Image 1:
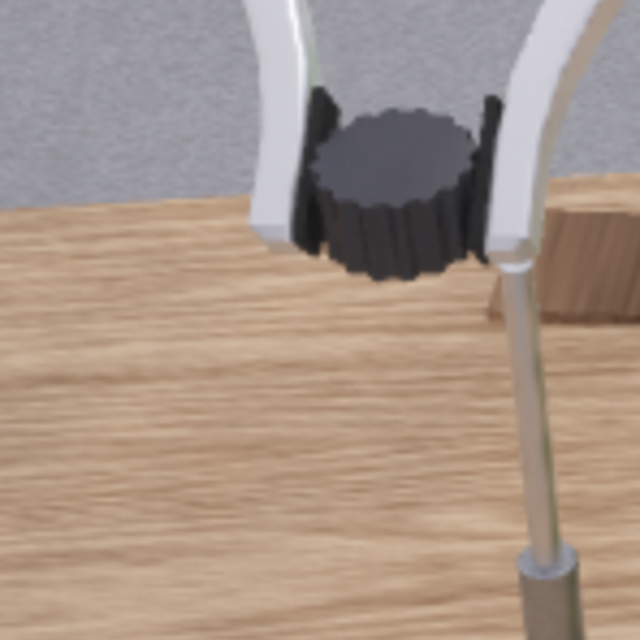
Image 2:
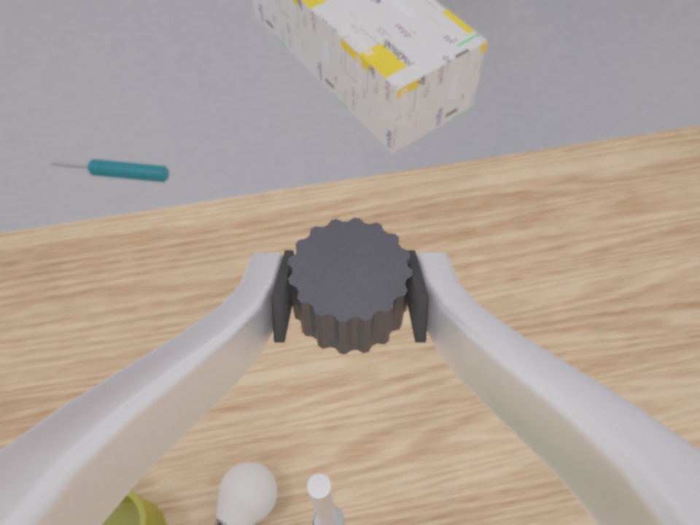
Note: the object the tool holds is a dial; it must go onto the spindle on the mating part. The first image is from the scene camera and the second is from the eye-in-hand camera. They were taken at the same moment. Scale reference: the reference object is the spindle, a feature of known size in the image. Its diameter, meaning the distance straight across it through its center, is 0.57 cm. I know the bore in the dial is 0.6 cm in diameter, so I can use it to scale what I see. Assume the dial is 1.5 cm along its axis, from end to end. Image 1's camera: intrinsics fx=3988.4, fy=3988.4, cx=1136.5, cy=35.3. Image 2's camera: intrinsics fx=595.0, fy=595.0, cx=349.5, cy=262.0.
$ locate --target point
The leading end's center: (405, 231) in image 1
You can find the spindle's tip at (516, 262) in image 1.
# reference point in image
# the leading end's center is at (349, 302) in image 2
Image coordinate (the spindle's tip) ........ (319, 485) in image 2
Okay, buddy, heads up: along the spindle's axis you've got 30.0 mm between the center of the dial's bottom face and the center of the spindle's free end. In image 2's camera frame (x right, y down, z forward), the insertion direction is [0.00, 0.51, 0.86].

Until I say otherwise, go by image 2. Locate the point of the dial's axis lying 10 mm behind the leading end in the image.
(349, 278)
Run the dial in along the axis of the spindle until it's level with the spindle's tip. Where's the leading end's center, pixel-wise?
(350, 352)
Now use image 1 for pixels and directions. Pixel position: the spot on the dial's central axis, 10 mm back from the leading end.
(397, 180)
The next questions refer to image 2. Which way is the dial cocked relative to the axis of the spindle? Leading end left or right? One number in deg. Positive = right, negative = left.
-0.6
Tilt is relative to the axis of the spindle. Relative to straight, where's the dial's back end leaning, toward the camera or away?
It's leaning away from the camera.
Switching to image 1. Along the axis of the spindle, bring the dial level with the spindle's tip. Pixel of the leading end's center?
(423, 383)
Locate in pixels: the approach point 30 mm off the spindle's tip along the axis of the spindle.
(500, 113)
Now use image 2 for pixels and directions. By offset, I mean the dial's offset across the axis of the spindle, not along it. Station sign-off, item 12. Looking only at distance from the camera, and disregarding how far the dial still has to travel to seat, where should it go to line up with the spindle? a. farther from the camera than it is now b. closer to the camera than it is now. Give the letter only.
b
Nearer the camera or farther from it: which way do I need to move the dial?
Nearer the camera.
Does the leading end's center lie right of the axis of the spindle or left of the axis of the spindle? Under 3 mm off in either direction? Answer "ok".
right
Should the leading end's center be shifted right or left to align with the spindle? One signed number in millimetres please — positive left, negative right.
10.9
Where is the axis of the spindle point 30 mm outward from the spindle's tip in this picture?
(311, 457)
